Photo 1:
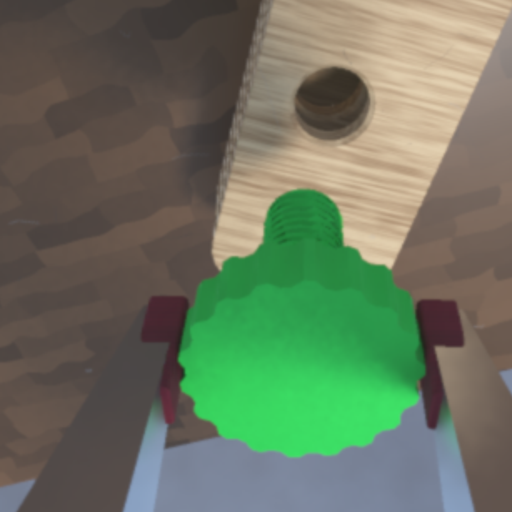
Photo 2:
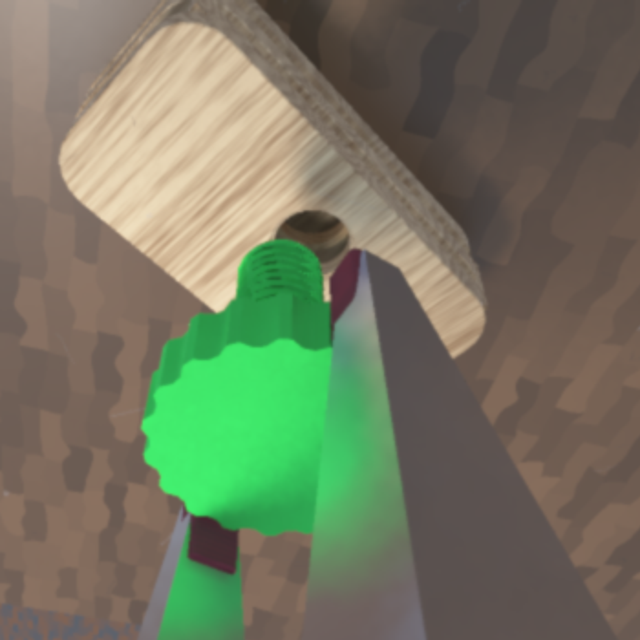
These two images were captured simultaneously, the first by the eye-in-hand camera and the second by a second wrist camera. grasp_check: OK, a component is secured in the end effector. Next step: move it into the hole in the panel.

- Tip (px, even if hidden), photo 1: (303, 221)
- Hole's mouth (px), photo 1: (332, 107)
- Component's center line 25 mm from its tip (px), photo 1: (302, 280)
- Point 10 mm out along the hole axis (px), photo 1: (334, 123)
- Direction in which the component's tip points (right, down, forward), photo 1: [0.04, -0.68, 0.73]
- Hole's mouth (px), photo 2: (312, 247)
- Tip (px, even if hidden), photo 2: (280, 275)
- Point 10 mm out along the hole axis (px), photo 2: (311, 267)
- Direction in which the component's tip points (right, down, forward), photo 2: [0.04, -0.68, 0.73]
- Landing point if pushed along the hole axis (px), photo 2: (285, 197)
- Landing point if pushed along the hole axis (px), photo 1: (298, 154)
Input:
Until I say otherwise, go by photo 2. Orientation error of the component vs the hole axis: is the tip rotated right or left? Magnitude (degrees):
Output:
1 degree left
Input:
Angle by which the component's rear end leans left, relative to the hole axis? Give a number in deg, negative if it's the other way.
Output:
-1
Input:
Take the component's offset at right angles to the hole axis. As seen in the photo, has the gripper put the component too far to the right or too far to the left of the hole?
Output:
It has put it too far to the left.
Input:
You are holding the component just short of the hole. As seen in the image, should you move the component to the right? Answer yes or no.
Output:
Yes
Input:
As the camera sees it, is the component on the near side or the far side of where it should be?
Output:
the near side
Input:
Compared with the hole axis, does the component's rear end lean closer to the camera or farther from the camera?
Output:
Closer
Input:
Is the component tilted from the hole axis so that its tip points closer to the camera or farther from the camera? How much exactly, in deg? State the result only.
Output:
2 degrees farther
